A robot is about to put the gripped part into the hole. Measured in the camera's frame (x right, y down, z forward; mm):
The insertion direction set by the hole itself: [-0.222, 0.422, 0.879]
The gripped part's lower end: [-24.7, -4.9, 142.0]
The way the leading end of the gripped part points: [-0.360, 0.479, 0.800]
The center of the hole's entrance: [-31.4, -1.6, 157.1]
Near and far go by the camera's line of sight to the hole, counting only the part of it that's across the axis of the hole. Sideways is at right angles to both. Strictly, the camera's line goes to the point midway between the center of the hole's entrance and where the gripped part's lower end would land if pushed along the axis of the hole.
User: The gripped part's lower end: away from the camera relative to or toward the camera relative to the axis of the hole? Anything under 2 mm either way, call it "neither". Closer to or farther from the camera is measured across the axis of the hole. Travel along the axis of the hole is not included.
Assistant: Toward

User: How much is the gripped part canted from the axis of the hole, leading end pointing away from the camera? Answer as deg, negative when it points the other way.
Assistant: -5

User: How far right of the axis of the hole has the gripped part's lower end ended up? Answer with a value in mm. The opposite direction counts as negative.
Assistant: 3

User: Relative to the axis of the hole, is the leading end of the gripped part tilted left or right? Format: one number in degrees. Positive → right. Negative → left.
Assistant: -8
